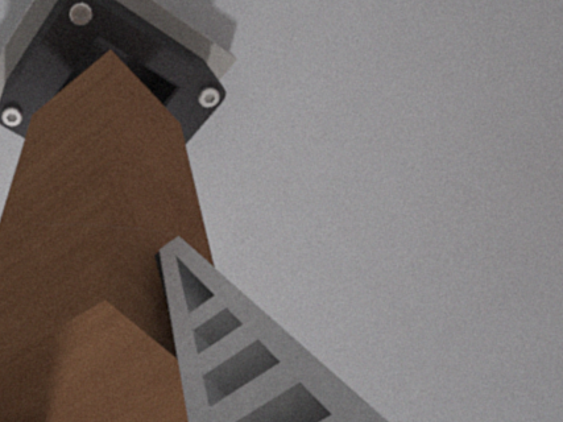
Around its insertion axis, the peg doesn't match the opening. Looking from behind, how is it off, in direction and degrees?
Clockwise by 13°
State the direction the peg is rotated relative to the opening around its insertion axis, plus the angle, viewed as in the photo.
clockwise, 13°
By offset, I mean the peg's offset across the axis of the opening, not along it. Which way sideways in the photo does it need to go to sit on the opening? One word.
right
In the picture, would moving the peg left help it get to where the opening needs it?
No
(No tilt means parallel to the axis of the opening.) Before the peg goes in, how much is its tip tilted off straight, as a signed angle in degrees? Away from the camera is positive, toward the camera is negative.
-2°
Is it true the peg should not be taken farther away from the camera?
No
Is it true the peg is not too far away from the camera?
Yes
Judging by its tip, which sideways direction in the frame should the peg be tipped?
Left
